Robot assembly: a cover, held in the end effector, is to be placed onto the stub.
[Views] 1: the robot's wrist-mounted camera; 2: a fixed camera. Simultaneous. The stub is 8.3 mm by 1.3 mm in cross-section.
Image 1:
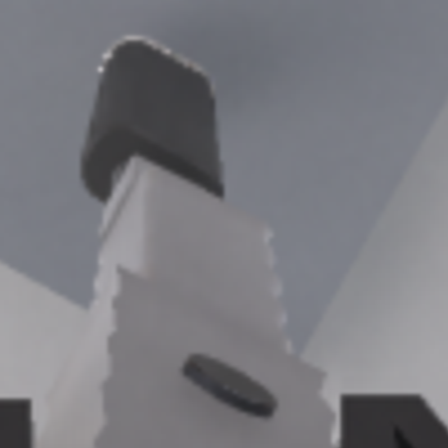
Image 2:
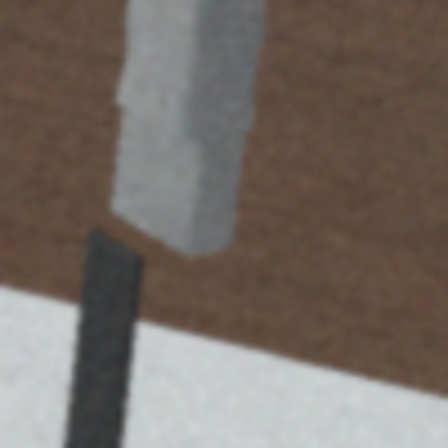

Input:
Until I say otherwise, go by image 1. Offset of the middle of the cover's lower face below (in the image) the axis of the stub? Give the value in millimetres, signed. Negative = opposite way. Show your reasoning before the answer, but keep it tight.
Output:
Leading end at [184, 216], stub at [145, 286]
Gap along the axis ≈ 0.1 mm
Pushed straight on, it lands at [184, 216]
Its miss has a component of 69.5 px toward the top of the picture
Scale that way ≈ 11.51 px/mm
Offset = 69.5 / 11.51 = 6.0 mm
Answer: -6.0
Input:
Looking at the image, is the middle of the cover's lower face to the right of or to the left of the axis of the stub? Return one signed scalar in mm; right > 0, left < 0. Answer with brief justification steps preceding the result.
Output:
Leading end at [184, 216], stub at [145, 286]
Gap along the axis ≈ 0.1 mm
Pushed straight on, it lands at [184, 216]
Its miss has a component of 39.1 px right
Scale that way ≈ 11.6 px/mm
Offset = 39.1 / 11.6 = 3.4 mm
Answer: 3.4
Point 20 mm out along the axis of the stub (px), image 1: [141, 341]
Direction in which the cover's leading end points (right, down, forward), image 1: [-0.02, -0.04, 1.00]
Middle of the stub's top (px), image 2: [116, 242]
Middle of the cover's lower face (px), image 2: [171, 230]
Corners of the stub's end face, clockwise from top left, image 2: [87, 227], [97, 225], [146, 257], [135, 259]
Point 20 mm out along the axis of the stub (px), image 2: [137, 59]
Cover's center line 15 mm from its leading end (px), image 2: [187, 94]
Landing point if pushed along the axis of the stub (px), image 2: [170, 231]
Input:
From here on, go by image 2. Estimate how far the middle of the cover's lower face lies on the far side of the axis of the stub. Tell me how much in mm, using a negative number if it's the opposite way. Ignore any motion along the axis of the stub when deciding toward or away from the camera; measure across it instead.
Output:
4.4
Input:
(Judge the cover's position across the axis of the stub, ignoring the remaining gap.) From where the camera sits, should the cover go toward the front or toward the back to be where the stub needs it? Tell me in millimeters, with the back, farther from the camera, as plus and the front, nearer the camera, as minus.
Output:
-4.4 mm
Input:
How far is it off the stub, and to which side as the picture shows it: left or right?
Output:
5.3 mm to the right
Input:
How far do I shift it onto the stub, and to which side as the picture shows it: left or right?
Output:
5.3 mm to the left
